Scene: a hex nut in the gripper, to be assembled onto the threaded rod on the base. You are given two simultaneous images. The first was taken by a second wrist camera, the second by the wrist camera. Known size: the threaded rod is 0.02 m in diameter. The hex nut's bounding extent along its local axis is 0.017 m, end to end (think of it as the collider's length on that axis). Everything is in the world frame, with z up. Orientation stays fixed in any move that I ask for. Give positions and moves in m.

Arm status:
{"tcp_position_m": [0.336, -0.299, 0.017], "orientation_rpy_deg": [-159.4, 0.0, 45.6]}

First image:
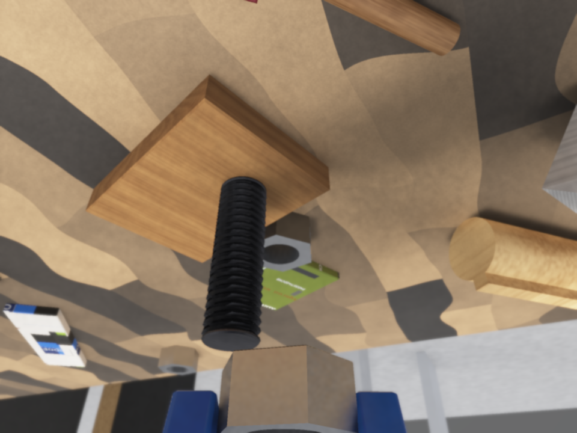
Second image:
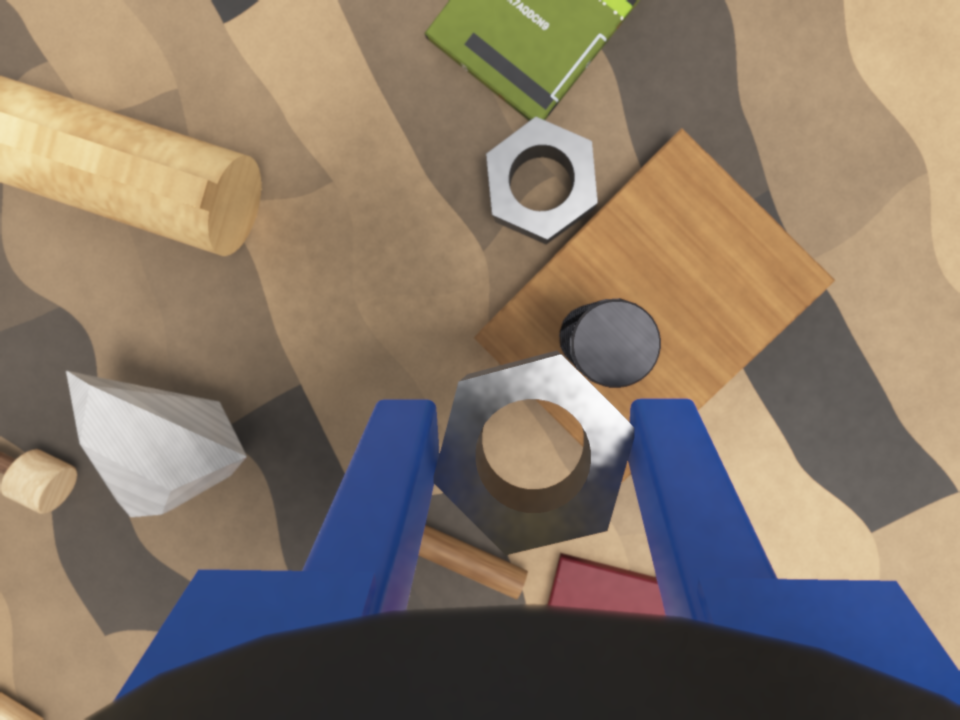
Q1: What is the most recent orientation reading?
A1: [-159.4, 0.0, 45.6]
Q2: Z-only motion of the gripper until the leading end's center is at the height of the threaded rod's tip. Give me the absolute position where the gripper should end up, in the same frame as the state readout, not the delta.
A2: [0.336, -0.299, 0.004]
